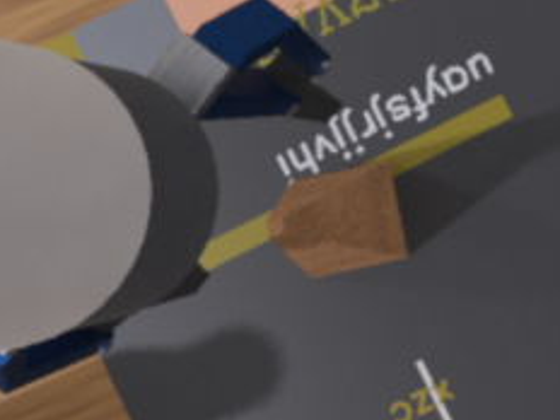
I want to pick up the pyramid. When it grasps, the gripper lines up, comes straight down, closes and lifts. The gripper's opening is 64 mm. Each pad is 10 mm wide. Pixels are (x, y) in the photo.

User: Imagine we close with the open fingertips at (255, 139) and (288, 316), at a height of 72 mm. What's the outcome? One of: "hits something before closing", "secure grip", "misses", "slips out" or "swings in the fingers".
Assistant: secure grip
